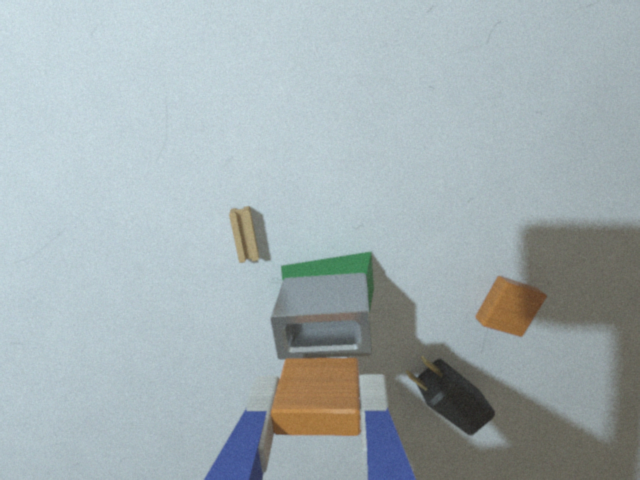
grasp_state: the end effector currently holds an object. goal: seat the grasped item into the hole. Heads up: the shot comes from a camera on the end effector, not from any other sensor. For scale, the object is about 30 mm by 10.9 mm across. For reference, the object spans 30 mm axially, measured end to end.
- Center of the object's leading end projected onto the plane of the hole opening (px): (323, 349)
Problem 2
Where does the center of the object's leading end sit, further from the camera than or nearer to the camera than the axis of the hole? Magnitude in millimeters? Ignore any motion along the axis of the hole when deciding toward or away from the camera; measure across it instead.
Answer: 6.6 mm further
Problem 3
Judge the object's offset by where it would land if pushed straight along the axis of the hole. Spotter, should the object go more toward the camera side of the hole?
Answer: Yes
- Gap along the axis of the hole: 12.2 mm
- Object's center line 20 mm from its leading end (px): (317, 402)
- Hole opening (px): (321, 336)
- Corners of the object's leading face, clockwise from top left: (286, 359), (356, 358), (356, 377), (288, 378)
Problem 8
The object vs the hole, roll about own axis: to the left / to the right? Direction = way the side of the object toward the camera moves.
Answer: Right
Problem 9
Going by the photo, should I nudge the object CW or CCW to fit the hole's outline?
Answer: Nudge it 3° CCW.
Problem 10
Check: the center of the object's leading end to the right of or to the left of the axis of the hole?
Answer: Right
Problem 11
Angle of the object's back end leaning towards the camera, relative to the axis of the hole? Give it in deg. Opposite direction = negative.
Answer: 4
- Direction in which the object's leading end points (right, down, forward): [0.07, -0.30, 0.95]
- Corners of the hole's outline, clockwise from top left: (283, 326), (356, 322), (358, 346), (287, 349)
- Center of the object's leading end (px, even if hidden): (321, 368)
